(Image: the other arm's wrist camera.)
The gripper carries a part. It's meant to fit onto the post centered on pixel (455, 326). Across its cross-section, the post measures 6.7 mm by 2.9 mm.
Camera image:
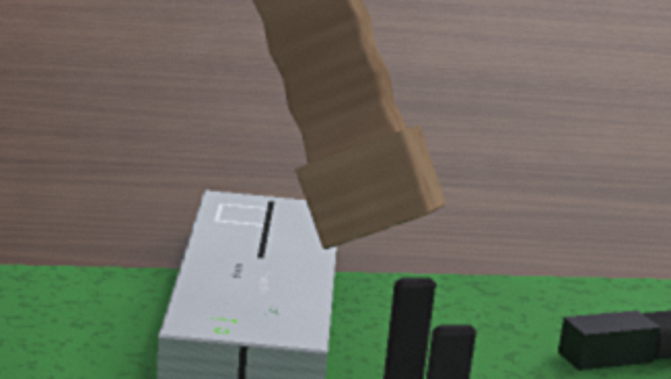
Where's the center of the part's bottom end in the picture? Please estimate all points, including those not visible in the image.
[385, 227]
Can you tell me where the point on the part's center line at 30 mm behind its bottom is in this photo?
[311, 9]
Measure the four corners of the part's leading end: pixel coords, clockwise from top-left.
[321, 251], [344, 239], [447, 204], [429, 214]
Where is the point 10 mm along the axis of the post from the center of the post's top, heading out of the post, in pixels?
[464, 260]
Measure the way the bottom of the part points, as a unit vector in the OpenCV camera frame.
[0.33, 0.92, 0.19]
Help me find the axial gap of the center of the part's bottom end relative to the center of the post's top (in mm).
15.3 mm
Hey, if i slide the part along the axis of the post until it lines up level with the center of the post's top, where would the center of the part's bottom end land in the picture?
[374, 330]
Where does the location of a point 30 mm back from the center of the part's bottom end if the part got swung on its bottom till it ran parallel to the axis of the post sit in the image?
[410, 1]
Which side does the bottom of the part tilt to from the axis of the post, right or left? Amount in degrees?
Right, 26°
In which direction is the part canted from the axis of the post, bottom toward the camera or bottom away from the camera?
Toward
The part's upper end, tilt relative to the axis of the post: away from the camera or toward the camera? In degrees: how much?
Away, 17°
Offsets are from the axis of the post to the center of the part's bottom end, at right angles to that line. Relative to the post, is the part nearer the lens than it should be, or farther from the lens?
Nearer
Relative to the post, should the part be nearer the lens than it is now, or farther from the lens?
Farther
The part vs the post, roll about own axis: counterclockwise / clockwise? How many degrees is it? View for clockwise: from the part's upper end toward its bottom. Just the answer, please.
Clockwise, 30°
